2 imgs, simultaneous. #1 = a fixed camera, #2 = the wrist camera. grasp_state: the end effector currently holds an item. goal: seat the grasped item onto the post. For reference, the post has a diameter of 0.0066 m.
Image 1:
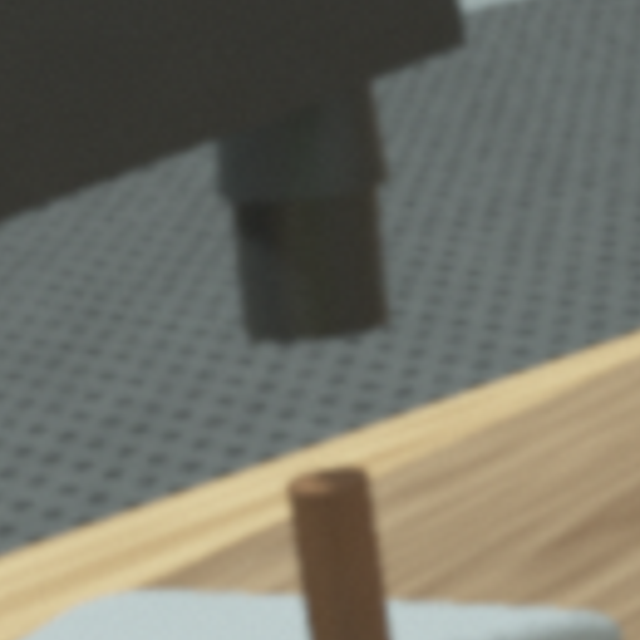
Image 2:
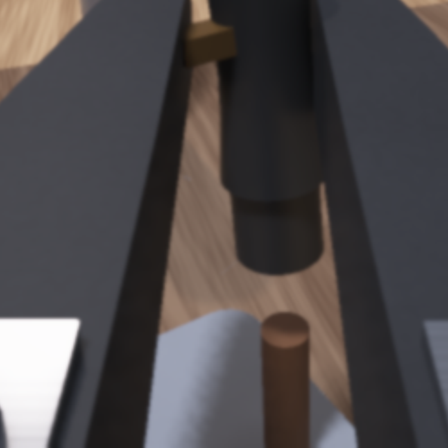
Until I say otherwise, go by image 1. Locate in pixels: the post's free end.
(327, 479)
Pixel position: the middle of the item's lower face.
(317, 330)
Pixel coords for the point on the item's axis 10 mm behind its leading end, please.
(304, 201)
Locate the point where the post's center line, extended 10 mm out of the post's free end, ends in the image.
(309, 355)
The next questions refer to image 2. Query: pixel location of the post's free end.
(285, 329)
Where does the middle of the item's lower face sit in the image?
(280, 250)
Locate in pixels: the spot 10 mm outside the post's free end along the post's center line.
(284, 267)
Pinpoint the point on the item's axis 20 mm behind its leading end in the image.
(268, 107)
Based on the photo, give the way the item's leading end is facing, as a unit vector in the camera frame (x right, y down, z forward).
[0.08, 0.95, 0.29]
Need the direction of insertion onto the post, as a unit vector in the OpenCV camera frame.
[0.03, 0.93, 0.36]
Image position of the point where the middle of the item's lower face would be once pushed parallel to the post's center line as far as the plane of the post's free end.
(281, 322)
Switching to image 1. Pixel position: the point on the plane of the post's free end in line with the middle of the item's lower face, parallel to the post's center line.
(337, 474)
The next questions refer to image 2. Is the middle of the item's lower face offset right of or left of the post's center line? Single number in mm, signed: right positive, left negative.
-0.5
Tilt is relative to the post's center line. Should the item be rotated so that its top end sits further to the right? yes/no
yes
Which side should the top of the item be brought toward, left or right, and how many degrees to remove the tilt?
Right, 3°
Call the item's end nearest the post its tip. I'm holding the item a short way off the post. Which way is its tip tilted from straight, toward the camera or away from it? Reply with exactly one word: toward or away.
toward
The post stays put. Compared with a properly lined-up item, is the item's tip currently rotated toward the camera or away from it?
The tip is rotated 5° toward the camera.
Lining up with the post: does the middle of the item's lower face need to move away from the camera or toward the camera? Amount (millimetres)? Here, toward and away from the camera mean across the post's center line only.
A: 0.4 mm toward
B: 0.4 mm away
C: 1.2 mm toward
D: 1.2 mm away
C
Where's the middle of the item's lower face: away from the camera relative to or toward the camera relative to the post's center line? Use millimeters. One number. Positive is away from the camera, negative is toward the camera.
1.2
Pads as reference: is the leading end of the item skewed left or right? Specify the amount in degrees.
5° right
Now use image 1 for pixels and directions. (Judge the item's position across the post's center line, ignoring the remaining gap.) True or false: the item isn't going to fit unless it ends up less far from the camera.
True
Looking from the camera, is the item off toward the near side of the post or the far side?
Far side
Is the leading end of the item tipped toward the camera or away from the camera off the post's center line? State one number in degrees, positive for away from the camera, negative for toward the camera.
-5
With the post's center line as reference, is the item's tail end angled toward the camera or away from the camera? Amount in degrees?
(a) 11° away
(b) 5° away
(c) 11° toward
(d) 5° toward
b
